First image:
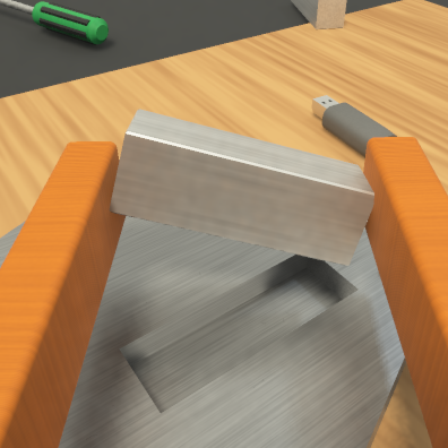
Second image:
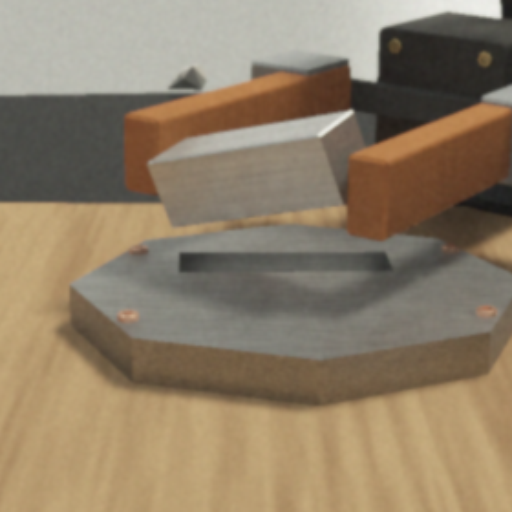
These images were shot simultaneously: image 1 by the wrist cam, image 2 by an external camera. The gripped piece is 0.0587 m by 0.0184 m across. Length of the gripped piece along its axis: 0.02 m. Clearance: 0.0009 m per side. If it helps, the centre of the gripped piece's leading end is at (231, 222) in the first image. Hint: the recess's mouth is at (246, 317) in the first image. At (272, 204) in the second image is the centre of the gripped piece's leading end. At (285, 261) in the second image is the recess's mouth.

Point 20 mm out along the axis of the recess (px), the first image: (247, 260)
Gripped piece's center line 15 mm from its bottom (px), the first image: (248, 169)
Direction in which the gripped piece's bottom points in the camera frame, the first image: [-0.27, 0.89, 0.36]
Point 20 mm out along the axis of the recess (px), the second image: (286, 195)
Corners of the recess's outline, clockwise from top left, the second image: (179, 252), (385, 251), (393, 271), (178, 272)
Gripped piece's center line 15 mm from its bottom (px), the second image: (254, 154)
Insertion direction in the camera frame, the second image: [-0.05, 0.97, 0.25]
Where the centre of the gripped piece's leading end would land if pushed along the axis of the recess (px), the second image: (271, 274)
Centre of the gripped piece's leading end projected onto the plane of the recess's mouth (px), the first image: (231, 279)

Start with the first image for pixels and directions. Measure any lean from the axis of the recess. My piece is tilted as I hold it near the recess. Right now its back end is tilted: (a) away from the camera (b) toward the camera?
a

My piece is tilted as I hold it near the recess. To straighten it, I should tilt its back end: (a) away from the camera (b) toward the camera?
b

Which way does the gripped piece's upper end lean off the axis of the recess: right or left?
Right

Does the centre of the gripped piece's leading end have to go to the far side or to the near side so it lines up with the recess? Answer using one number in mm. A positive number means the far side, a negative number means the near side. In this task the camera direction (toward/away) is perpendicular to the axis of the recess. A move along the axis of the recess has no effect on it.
-12.9

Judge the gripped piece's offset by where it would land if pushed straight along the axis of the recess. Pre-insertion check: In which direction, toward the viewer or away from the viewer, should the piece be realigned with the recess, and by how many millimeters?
Toward the viewer, 12.9 mm

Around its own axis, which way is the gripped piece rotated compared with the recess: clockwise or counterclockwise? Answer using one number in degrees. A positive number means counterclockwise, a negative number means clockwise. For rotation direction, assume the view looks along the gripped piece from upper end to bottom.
-36

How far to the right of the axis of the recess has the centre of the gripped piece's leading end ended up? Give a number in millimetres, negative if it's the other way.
-3.8

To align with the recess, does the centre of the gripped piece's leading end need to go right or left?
Right
